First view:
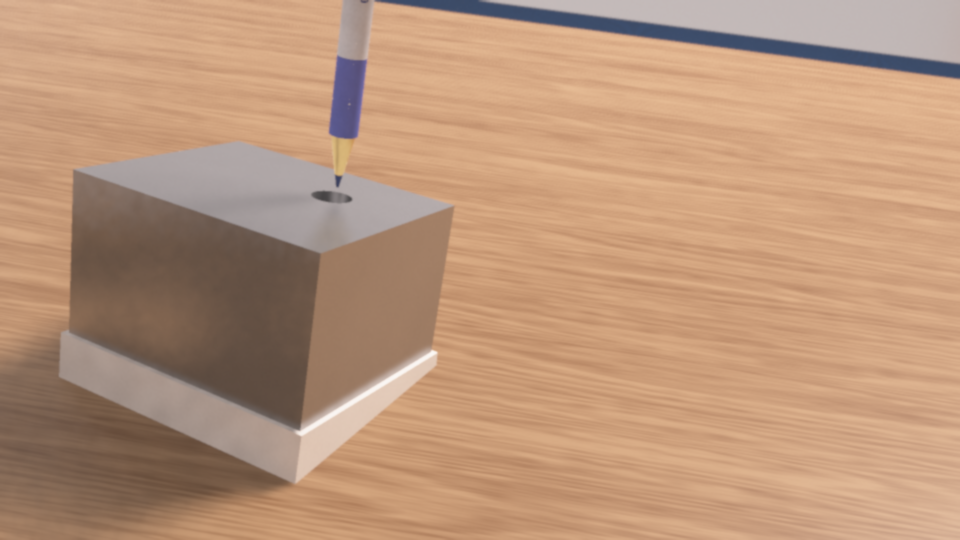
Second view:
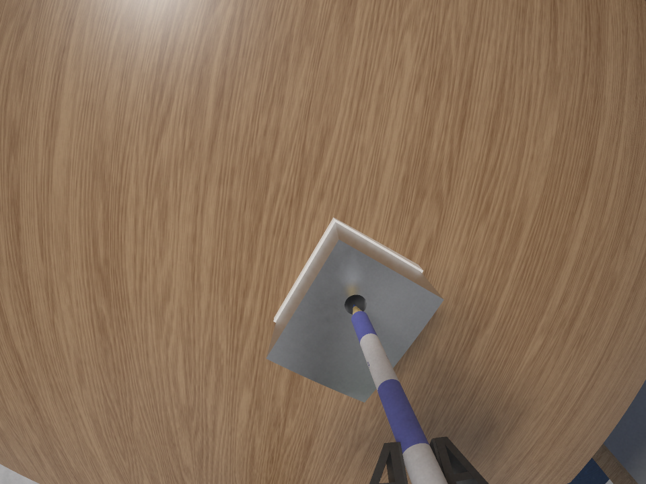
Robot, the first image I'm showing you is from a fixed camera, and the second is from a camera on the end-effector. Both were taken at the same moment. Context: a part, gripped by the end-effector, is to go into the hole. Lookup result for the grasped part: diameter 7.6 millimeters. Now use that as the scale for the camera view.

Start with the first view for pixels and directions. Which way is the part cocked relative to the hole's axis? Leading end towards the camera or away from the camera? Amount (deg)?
away, 5.1 deg

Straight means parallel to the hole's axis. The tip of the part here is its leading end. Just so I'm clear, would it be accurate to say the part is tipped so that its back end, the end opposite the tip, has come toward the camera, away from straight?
Yes

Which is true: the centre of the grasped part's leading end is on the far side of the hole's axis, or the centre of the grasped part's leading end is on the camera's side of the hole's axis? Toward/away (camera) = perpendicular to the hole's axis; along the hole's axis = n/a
far side

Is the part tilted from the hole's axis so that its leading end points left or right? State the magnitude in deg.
right, 0.3 deg

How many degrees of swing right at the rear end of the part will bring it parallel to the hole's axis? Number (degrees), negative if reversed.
0.3
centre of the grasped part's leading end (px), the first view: (337,186)
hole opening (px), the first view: (331,196)
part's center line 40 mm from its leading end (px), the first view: (354,36)
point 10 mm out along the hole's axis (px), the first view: (336,160)
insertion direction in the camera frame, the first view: [-0.16, 0.93, 0.33]
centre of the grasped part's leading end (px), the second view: (353,305)
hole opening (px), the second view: (355,304)
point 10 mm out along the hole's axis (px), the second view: (357,313)
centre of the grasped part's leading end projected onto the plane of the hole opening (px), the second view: (353,302)
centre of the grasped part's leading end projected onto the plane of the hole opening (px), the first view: (336,196)
